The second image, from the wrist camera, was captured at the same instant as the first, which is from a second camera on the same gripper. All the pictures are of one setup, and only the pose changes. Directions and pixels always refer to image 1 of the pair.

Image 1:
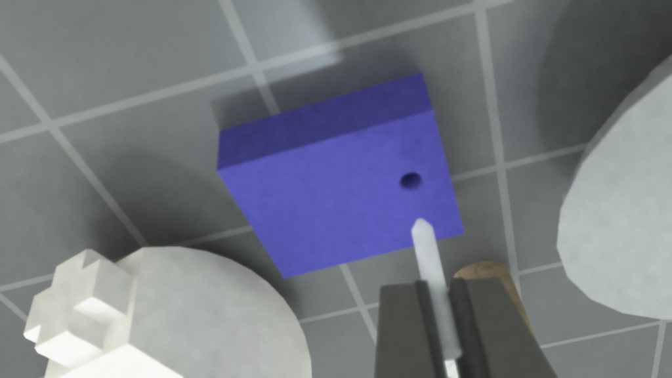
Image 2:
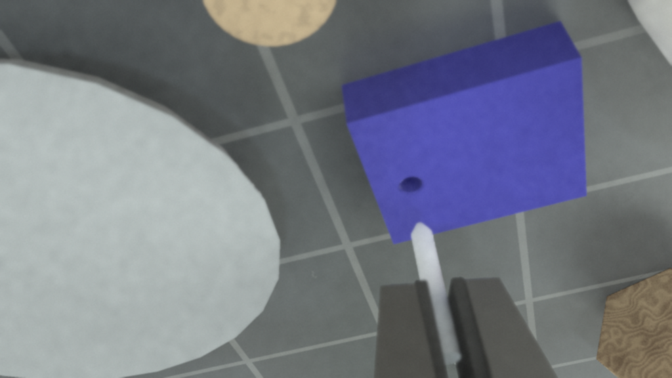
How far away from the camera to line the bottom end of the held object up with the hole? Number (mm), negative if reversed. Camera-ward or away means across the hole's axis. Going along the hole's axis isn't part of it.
0.0
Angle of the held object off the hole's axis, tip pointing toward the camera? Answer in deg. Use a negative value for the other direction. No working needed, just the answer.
0
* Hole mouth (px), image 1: [411, 181]
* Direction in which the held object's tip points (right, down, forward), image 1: [-0.08, -0.72, 0.69]
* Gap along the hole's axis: 10.7 mm

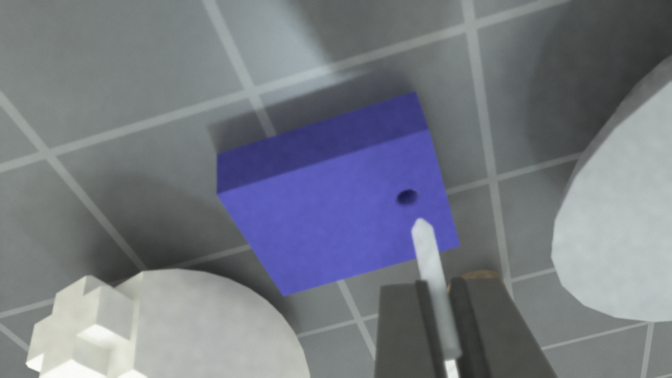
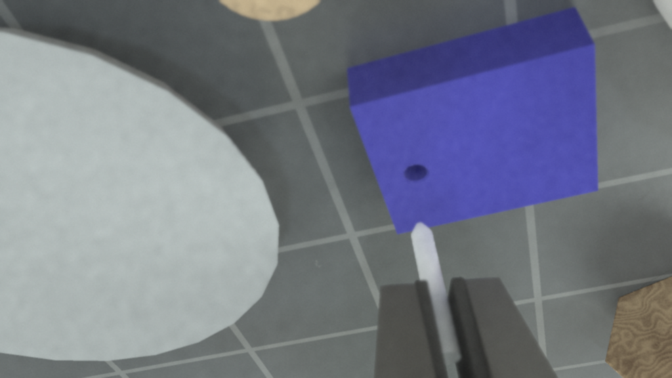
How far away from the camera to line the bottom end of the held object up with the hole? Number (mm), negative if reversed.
+4.0
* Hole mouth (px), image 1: [408, 198]
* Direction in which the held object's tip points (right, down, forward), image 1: [-0.08, -0.72, 0.69]
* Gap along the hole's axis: 10.0 mm

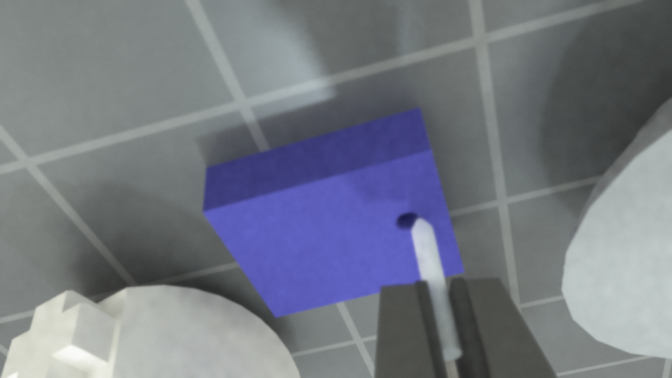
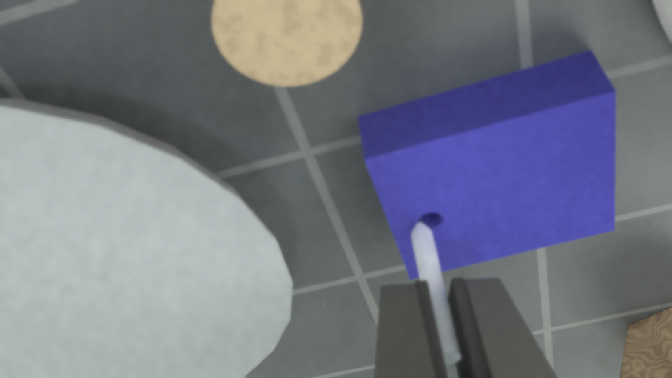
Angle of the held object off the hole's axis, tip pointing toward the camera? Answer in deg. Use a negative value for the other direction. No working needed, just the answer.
0
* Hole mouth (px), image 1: [408, 221]
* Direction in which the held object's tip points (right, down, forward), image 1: [-0.08, -0.72, 0.69]
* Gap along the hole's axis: 0.3 mm
